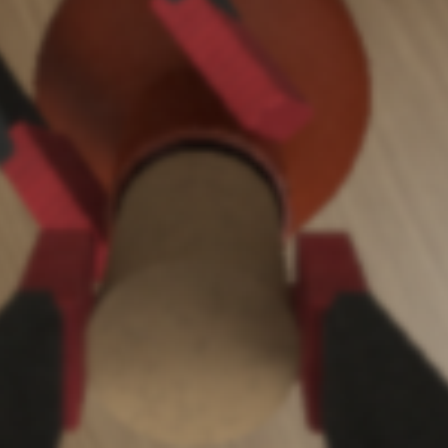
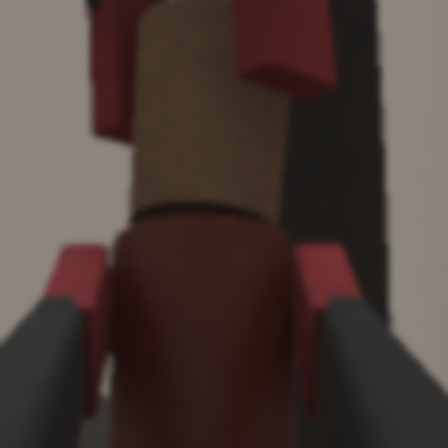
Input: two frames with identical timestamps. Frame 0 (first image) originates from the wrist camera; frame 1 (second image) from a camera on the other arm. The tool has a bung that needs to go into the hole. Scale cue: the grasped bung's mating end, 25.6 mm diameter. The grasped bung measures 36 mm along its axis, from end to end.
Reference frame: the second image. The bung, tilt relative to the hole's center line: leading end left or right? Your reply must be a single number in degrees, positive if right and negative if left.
-4.0
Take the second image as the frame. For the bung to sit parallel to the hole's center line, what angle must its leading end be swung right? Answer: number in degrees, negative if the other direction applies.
4.0
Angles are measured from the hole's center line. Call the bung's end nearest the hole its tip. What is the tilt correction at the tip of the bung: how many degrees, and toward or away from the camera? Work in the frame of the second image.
3.2° away from the camera
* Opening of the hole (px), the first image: (199, 218)
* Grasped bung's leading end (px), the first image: (199, 224)
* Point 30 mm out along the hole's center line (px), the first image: (197, 304)
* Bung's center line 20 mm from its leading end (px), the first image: (195, 291)
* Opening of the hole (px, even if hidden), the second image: (201, 241)
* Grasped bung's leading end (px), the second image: (202, 228)
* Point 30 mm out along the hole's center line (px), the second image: (201, 71)
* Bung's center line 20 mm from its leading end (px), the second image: (210, 116)
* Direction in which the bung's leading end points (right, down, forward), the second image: [-0.07, 0.91, -0.40]
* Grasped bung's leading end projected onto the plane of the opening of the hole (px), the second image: (202, 241)
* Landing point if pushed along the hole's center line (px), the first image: (199, 219)
